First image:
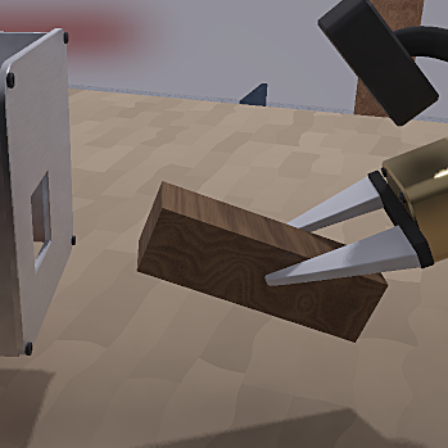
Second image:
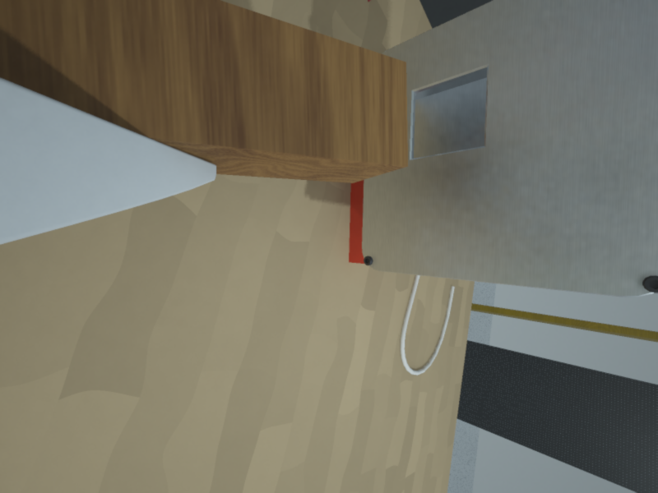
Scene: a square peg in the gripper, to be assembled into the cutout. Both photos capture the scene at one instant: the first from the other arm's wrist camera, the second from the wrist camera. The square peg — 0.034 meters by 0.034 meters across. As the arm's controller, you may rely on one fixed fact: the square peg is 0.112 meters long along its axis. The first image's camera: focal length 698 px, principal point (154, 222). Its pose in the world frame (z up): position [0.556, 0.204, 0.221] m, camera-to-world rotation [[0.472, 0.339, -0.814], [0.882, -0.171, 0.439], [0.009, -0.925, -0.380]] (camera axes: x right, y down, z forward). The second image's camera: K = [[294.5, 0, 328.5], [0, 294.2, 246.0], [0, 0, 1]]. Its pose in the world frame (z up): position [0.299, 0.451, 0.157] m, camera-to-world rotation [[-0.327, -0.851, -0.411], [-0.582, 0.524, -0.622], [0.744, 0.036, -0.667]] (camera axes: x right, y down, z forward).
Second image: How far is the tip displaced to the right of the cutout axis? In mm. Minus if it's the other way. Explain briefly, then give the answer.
Tip at (375, 131), cutout at (445, 116)
Gap along the axis ≈ 47.5 mm
Pushed straight in, it lands at (427, 158)
Its miss has a component of 18.6 px to the left
Scale that way ≈ 2.07 px/mm
Offset = 18.6 / 2.07 = 9.0 mm
Answer: -9.0
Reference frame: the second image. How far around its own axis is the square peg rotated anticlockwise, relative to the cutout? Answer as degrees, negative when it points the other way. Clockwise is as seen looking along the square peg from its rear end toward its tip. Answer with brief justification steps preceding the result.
Across its tip, its midline runs from (374, 85) to (376, 175)
Matched to the cutout, that would run from (375, 85) to (376, 176)
So it's rolled about 1° anticlockwise
Answer: 1
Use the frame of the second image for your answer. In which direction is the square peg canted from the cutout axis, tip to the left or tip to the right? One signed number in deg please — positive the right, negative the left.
20
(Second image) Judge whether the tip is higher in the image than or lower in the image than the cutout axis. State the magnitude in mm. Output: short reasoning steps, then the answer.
Tip at (375, 131), cutout at (445, 116)
Gap along the axis ≈ 47.5 mm
Pushed straight in, it lands at (427, 158)
Its miss has a component of 37.7 px toward the bottom of the picture
Scale that way ≈ 2.03 px/mm
Offset = 37.7 / 2.03 = 18.6 mm
Answer: 18.6 mm lower
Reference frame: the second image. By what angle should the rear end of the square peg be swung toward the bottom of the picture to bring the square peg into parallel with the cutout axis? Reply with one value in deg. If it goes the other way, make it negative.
-3
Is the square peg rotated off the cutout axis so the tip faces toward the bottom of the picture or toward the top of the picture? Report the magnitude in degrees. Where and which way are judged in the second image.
3° up
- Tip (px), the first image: (149, 224)
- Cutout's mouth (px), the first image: (41, 220)
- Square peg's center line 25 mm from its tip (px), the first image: (198, 241)
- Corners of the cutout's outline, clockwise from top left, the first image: (47, 171), (51, 240), (35, 272), (31, 197)
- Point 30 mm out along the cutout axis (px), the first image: (108, 222)
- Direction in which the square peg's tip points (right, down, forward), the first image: [-0.94, -0.32, -0.13]
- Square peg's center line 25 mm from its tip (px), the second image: (317, 120)
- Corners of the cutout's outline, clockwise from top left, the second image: (413, 91), (486, 66), (483, 145), (410, 158)
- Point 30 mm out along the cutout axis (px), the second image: (418, 92)
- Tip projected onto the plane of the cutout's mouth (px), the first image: (51, 221)
